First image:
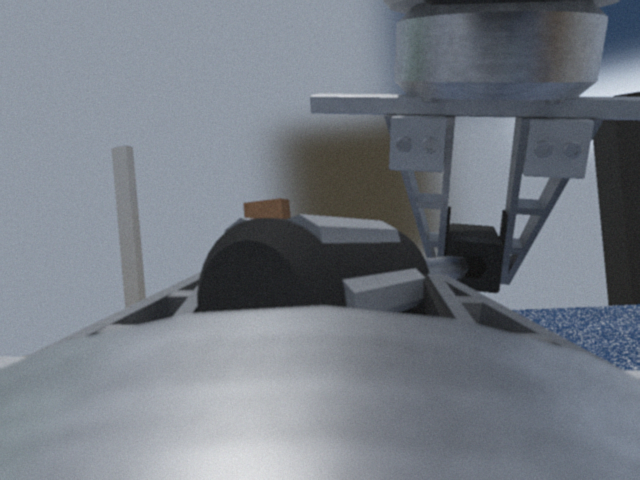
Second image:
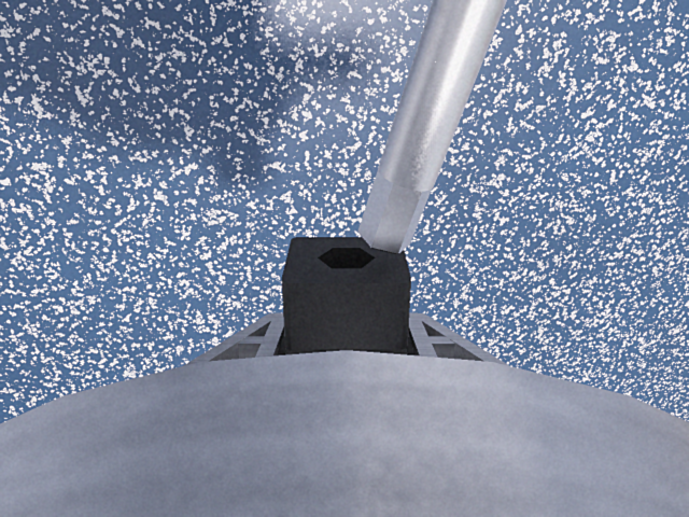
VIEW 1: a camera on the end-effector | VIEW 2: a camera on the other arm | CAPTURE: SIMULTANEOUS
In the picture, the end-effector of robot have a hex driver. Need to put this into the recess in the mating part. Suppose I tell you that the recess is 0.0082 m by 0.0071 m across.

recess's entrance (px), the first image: x=473, y=267
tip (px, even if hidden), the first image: x=457, y=267
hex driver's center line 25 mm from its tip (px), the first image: x=433, y=271
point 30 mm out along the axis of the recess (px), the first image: x=477, y=293
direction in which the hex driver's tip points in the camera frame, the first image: [0.49, -0.01, 0.87]
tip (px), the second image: x=382, y=240
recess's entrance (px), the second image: x=346, y=257
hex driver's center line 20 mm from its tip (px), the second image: x=433, y=101
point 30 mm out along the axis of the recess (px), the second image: x=346, y=24
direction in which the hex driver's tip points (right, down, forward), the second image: [-0.26, 0.81, 0.53]
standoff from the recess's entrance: 2.6 mm
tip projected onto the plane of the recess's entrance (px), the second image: x=382, y=257
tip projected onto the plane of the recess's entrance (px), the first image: x=457, y=265
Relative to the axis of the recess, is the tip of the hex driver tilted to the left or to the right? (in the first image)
right
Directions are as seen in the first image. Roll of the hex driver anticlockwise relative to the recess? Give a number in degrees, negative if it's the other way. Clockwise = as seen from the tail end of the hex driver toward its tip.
0
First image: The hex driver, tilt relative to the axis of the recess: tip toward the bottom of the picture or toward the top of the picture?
down
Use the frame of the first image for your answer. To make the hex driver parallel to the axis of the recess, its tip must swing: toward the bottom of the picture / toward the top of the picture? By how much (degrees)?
9° up
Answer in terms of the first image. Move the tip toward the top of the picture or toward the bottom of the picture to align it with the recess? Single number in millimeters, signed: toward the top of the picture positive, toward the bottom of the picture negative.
-0.2
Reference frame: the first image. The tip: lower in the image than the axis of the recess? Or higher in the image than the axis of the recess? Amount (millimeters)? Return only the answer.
0.2 mm higher
